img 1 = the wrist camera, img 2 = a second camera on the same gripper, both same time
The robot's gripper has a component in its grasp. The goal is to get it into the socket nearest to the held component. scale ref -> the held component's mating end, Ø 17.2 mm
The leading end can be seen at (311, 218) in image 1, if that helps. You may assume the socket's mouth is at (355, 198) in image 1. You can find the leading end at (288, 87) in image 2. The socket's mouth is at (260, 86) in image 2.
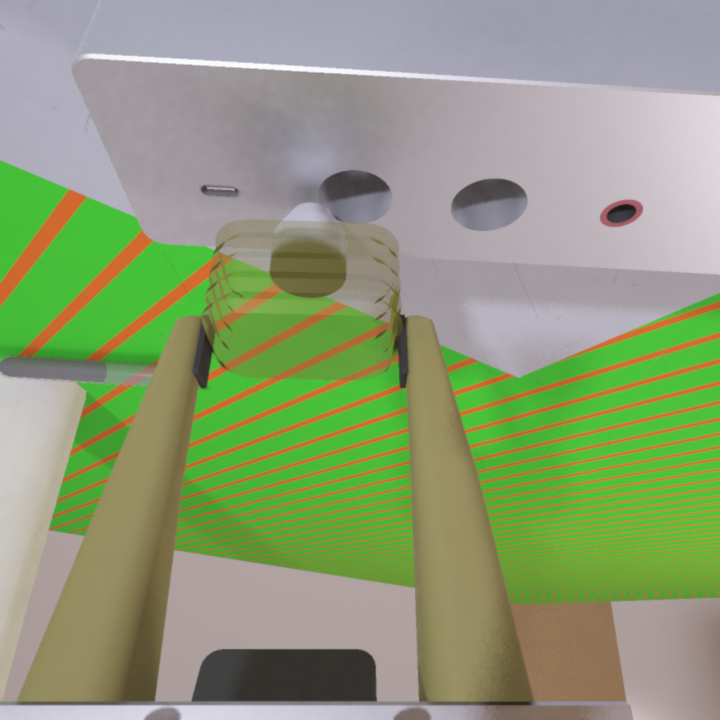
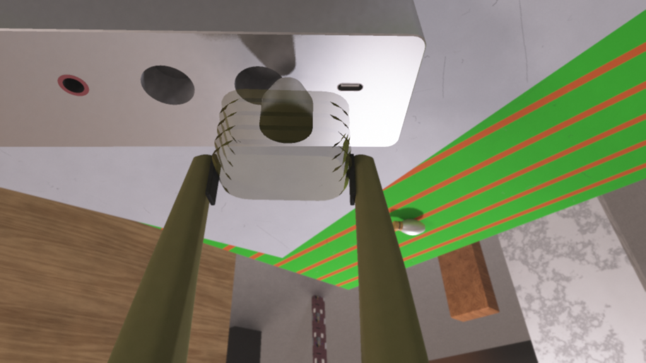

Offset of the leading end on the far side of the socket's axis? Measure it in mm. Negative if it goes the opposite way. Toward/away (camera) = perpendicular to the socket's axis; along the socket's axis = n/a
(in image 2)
-4

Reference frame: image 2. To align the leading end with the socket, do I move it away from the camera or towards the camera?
away

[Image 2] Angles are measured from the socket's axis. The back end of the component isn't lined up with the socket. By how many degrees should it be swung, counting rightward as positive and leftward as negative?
+2°

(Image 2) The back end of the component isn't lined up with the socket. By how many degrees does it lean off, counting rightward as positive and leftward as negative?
-2°

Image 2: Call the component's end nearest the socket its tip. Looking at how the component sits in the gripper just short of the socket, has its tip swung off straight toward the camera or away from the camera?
Its tip has swung 4° toward the camera.
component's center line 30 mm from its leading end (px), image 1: (305, 320)
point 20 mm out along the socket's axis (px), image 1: (351, 266)
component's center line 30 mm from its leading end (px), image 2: (284, 159)
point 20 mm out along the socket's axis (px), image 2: (257, 128)
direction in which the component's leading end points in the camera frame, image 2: [0.00, -0.85, 0.52]
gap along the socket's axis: 4 mm
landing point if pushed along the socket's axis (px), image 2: (288, 80)
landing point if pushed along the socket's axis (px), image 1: (312, 205)
